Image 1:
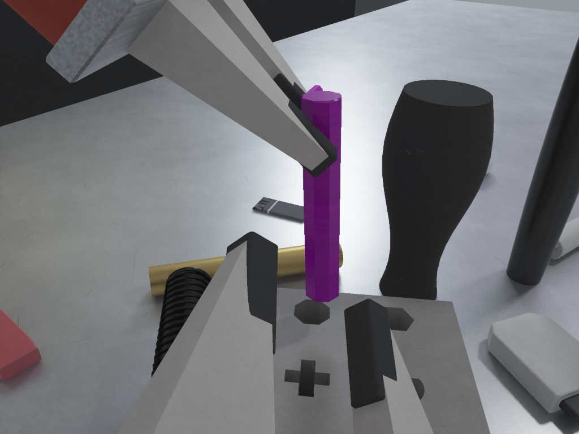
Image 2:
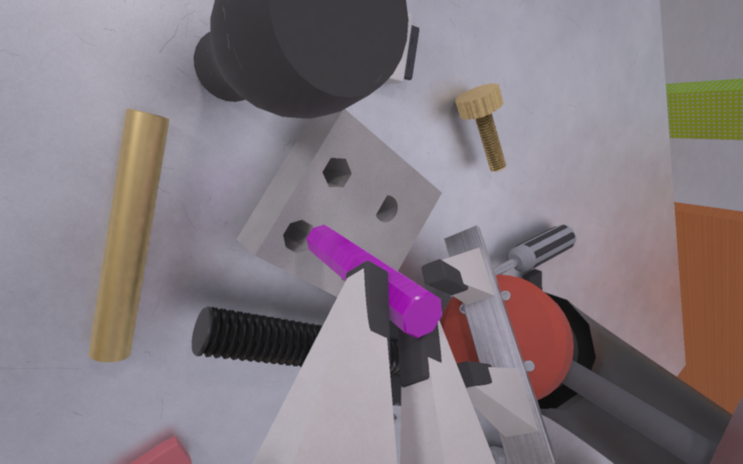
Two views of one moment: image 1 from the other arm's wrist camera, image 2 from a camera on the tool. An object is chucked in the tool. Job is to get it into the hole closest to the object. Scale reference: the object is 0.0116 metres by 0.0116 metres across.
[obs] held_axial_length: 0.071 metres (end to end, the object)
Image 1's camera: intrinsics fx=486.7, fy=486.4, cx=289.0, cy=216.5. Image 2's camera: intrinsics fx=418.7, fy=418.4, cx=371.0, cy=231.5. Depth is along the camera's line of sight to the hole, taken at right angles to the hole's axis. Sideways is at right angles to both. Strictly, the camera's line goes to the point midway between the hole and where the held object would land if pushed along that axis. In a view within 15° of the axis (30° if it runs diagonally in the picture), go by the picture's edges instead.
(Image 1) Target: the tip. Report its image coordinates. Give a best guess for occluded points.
[322, 292]
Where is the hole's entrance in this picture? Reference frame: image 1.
[312, 311]
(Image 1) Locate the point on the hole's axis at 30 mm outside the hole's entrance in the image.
[316, 246]
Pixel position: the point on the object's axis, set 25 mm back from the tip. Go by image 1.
[322, 232]
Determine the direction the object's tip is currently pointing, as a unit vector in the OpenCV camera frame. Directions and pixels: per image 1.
[0.04, 0.87, 0.48]
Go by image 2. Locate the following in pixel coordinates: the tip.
[320, 239]
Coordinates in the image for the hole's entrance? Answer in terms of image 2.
[299, 236]
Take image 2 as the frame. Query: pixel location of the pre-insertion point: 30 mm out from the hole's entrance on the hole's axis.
[332, 255]
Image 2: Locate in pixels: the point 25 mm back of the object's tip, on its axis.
[347, 259]
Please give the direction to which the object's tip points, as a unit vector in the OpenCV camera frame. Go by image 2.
[-0.46, -0.25, 0.85]
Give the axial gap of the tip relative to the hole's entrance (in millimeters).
12 mm
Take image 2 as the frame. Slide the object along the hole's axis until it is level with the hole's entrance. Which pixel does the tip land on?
[308, 232]
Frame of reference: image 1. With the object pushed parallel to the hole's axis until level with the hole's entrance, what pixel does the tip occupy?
[320, 317]
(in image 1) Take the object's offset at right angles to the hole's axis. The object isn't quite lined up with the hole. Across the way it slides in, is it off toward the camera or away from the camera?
toward
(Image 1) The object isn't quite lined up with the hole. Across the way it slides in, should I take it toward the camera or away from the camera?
away
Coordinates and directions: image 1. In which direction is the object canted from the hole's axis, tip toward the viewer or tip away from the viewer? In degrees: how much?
toward, 2.3°
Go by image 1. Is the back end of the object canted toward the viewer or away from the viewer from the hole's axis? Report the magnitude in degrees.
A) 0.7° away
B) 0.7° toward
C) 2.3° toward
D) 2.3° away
D
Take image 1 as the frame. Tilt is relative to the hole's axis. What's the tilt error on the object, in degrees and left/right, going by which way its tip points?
3.9° right
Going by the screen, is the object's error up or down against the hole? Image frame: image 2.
The error is up on the screen.
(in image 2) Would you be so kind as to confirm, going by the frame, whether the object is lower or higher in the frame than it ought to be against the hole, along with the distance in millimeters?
Higher, 3 mm
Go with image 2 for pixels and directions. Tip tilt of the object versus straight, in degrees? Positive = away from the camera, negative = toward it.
+2.4°
